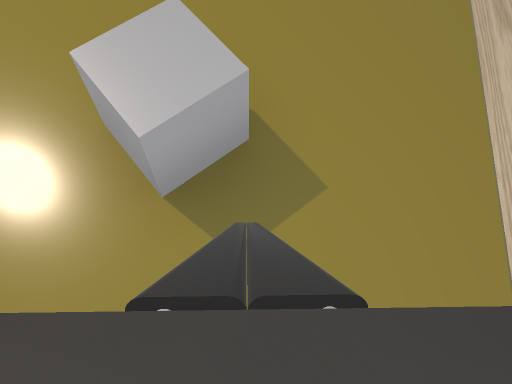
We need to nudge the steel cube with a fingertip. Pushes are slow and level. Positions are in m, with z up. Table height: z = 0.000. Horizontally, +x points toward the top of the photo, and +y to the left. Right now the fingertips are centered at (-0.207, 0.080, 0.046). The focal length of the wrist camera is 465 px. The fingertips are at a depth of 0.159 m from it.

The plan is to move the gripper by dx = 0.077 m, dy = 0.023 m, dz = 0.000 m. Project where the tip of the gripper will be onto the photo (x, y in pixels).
(193, 56)

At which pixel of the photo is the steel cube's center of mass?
(168, 100)

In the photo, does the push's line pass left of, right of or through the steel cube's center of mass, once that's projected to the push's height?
Right of it

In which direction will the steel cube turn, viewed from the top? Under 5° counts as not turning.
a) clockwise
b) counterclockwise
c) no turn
b

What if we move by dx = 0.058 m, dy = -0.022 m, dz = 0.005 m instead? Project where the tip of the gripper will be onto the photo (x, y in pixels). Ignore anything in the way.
(305, 85)

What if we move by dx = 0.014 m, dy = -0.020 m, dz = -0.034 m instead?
(294, 229)

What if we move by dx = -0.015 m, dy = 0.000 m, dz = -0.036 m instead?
(246, 299)

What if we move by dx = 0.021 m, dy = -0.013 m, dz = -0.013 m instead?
(280, 191)
